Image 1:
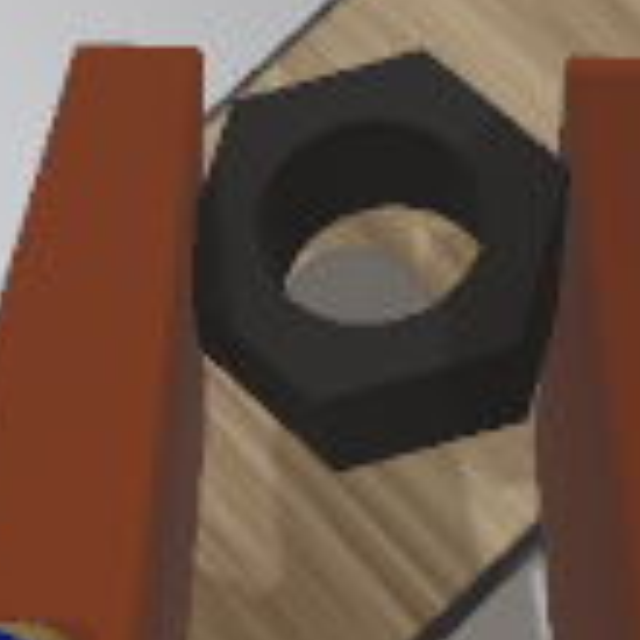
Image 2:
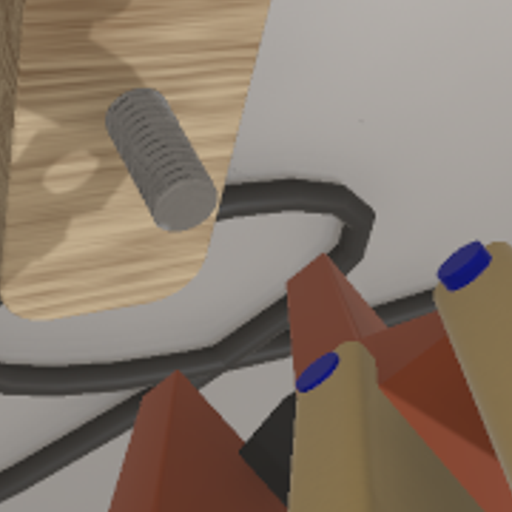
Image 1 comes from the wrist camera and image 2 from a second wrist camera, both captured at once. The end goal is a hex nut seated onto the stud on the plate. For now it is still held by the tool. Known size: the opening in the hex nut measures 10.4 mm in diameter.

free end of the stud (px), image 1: [353, 322]
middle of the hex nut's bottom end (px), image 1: [388, 302]
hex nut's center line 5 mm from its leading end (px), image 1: [378, 255]
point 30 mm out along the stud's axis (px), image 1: [378, 268]
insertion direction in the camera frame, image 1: [-0.03, 0.09, 1.00]
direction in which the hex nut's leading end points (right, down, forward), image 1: [0.12, 0.43, 0.89]
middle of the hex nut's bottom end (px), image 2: [291, 413]
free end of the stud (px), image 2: [186, 207]
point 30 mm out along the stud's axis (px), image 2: [274, 369]
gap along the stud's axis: 38.2 mm
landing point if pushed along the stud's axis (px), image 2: [175, 199]
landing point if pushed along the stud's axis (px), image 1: [354, 364]
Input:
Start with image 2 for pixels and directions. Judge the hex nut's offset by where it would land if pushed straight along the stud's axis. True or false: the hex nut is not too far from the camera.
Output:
True
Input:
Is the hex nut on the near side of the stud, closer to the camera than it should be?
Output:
Yes
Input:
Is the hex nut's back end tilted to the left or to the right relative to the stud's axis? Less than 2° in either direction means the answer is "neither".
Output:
right
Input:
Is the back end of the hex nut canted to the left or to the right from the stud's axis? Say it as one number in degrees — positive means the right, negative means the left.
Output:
+14
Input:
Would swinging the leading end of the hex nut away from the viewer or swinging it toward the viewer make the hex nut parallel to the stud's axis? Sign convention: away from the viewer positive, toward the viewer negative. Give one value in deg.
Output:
+17
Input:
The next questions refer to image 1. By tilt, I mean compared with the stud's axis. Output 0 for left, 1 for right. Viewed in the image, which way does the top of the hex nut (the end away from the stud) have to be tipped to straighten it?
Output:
1
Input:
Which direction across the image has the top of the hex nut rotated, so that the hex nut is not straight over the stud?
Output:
Left
